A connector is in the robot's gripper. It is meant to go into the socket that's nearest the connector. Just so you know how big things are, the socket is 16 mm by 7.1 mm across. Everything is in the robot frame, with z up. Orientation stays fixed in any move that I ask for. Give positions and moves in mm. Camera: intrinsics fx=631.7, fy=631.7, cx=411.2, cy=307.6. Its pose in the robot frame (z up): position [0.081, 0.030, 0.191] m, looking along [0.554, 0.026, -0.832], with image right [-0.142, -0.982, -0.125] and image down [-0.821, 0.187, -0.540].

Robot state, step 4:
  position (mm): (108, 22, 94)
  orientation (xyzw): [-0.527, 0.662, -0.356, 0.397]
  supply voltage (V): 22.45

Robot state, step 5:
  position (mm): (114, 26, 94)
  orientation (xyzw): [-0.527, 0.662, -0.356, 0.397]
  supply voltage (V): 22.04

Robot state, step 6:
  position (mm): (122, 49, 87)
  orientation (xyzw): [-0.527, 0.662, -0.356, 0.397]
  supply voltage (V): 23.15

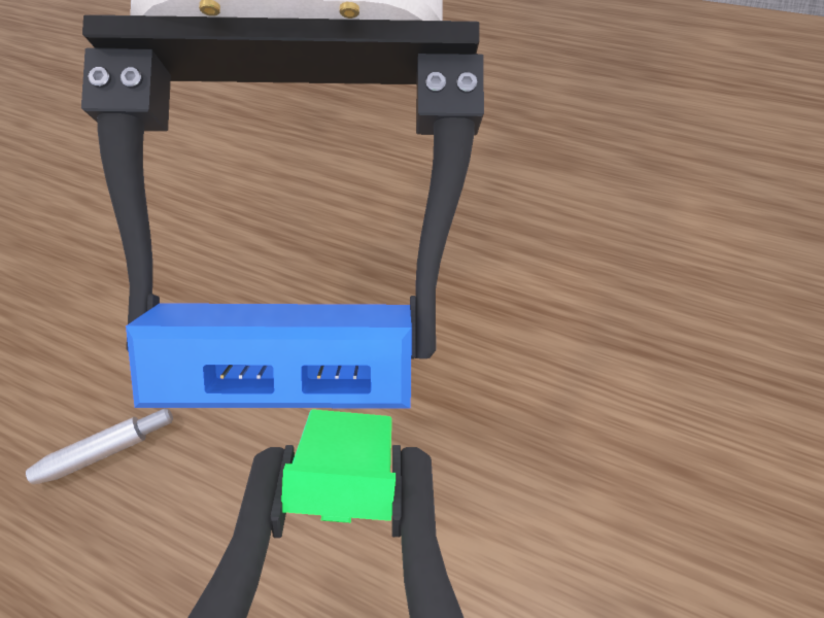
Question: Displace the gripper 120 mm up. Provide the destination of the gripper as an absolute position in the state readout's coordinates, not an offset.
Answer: (122, 49, 207)
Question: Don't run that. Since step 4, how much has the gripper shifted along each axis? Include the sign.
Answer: (14, 27, -7)
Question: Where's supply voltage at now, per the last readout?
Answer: 23.15 V
